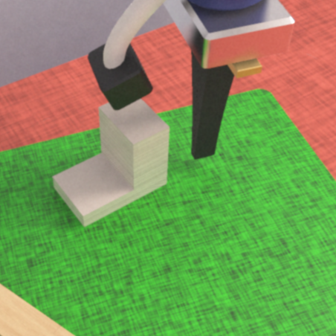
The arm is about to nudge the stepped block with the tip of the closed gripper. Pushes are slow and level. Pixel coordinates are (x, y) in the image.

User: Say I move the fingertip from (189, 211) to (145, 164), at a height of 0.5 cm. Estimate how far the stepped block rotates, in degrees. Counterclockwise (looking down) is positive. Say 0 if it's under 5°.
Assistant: 32
